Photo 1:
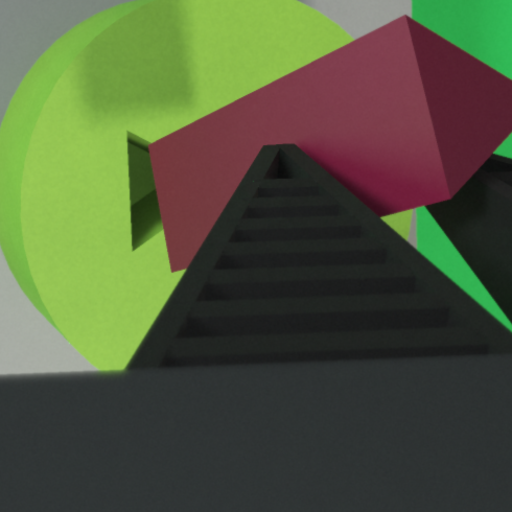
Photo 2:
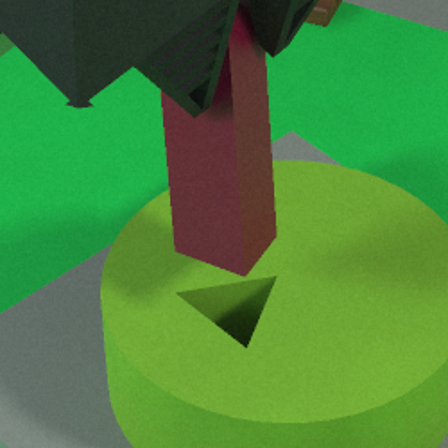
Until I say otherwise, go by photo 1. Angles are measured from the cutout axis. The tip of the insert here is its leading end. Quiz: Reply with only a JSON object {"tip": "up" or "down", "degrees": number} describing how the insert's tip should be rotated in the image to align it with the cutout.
{"tip": "up", "degrees": 21.2}
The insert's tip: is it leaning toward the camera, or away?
toward
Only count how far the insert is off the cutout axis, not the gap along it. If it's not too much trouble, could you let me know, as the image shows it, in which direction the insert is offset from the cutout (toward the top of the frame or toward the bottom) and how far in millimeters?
Toward the bottom of the frame, 1 mm
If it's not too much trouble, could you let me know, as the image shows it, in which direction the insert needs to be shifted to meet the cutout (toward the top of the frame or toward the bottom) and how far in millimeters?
Toward the top of the frame, 1 mm
